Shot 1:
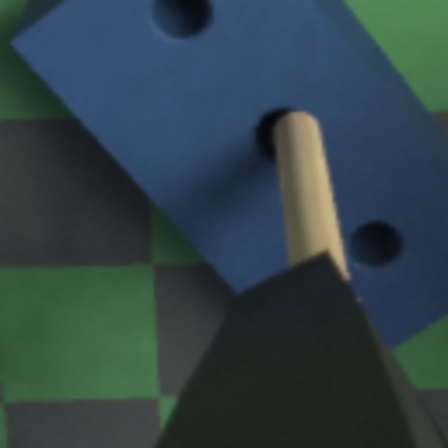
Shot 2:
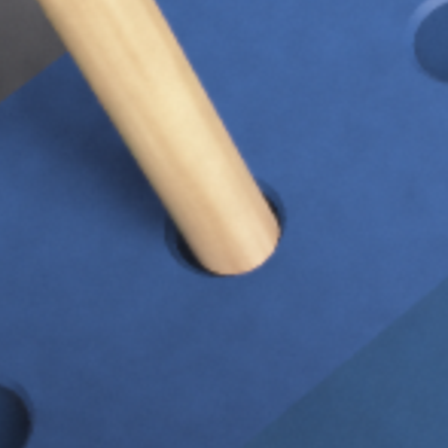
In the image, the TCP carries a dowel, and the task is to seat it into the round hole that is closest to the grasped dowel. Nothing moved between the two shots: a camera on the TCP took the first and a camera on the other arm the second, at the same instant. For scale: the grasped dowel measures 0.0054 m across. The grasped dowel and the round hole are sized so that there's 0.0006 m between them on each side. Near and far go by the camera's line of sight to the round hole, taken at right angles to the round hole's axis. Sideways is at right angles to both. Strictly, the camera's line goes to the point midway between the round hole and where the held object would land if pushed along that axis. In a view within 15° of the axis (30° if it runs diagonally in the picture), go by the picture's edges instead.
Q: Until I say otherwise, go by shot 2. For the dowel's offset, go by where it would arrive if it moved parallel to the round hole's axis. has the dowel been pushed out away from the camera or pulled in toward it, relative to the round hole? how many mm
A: pulled in toward the camera, 1.9 mm
